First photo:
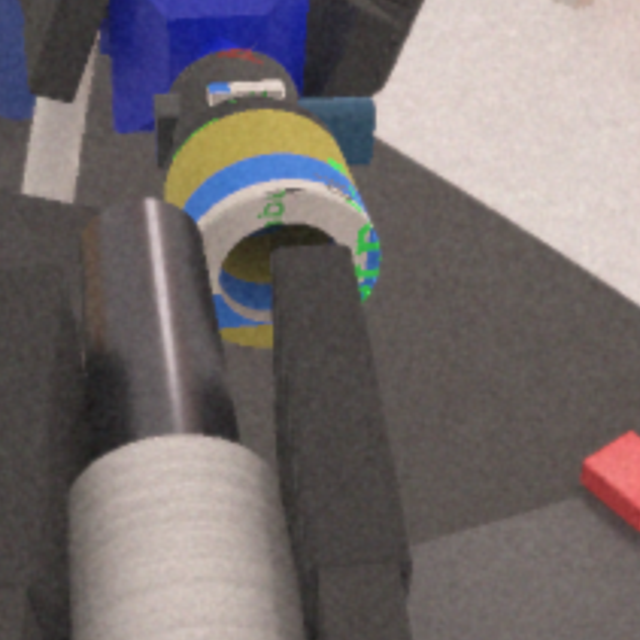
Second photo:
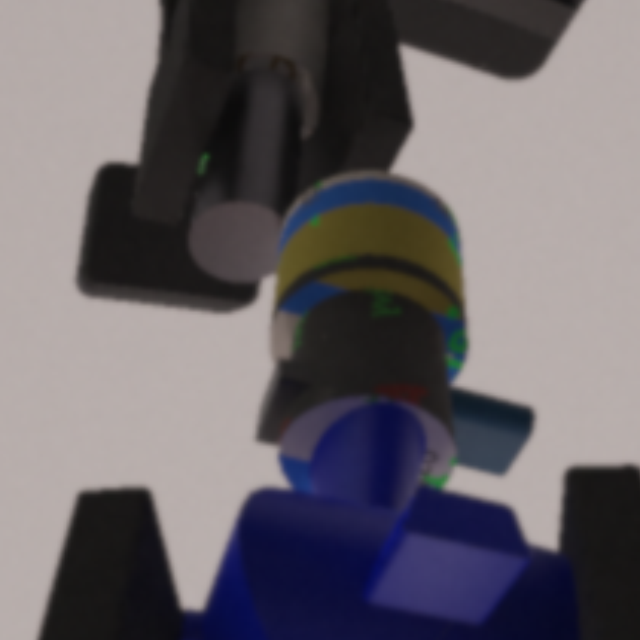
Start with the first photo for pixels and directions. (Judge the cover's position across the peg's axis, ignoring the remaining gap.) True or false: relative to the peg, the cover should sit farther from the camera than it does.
False
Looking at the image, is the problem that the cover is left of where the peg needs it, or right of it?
It's right of it.
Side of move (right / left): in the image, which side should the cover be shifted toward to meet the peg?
Left
